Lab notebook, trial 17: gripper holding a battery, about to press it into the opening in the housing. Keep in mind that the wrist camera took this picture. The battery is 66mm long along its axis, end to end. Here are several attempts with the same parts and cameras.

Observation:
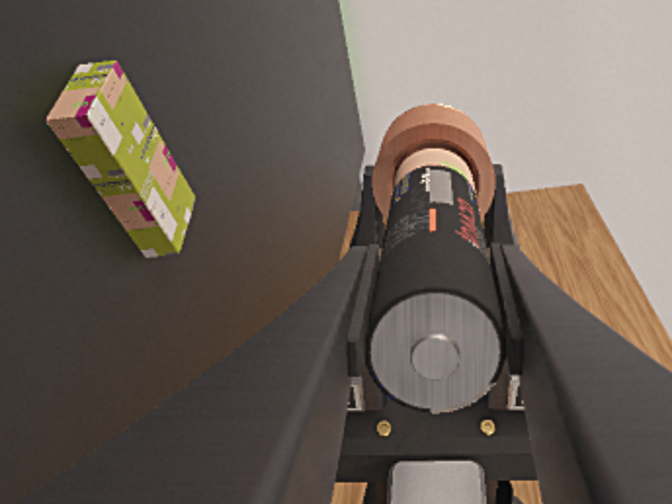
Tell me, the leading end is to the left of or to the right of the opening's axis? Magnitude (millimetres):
0.0 mm
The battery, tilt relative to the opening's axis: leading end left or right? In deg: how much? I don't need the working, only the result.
0.0°
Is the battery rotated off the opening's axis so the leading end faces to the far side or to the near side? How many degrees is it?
0.0°
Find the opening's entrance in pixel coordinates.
(433, 183)
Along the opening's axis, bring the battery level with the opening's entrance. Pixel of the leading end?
(433, 183)

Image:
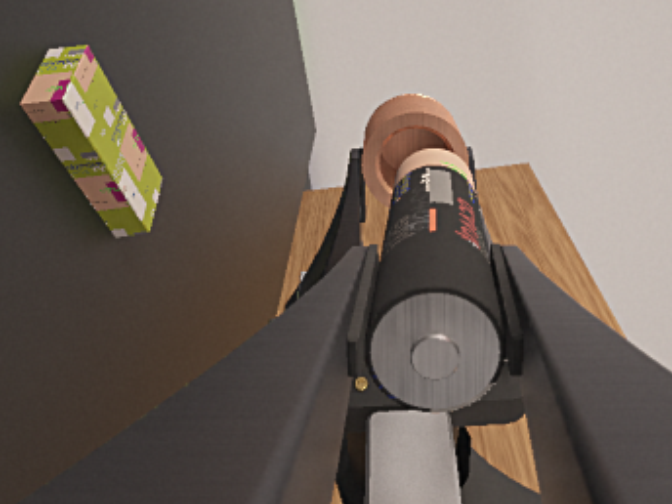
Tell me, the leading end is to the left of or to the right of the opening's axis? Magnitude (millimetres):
3.3 mm right
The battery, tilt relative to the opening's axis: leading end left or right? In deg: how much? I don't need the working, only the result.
4.4° right
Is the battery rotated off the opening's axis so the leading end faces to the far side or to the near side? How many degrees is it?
2.9° to the far side
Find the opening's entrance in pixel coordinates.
(415, 164)
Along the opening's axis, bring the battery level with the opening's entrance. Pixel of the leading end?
(426, 154)

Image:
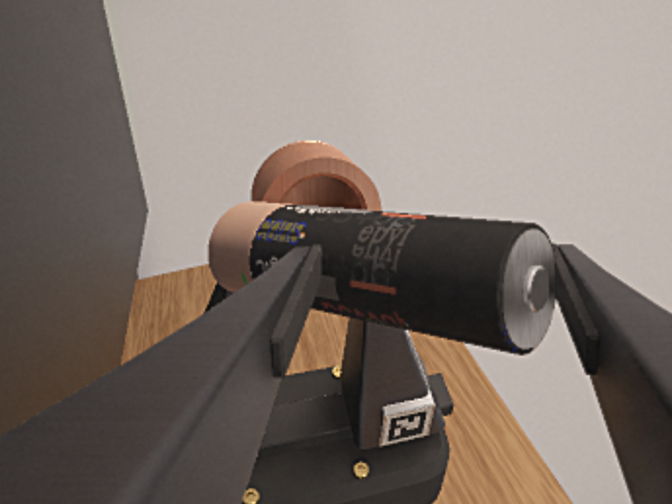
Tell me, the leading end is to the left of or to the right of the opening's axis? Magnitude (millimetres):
17.0 mm left
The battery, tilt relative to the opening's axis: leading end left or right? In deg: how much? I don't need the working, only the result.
34.3° left
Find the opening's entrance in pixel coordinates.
(322, 218)
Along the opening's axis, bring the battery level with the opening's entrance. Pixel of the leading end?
(242, 227)
